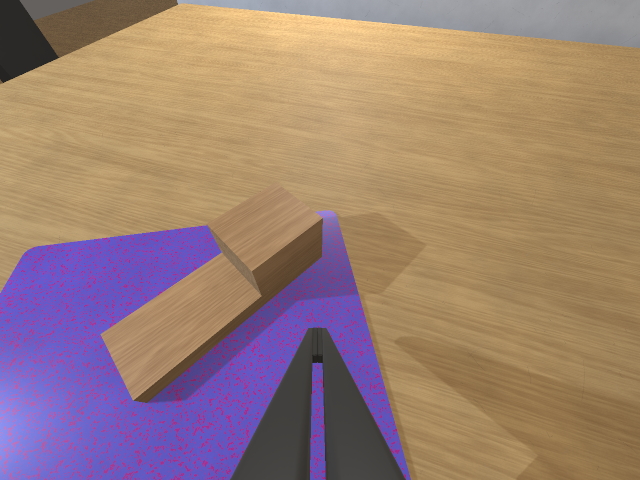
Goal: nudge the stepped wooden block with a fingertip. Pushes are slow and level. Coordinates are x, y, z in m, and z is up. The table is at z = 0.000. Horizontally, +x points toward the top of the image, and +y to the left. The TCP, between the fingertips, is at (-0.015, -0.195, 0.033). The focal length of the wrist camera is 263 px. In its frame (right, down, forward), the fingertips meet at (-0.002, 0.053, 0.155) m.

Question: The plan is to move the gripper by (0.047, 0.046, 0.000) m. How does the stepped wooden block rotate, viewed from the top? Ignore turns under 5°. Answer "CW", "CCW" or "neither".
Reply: neither

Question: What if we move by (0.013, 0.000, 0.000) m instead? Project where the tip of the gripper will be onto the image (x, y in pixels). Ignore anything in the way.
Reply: (317, 309)

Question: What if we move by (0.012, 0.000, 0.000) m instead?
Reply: (317, 311)

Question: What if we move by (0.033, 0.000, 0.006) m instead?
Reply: (317, 276)
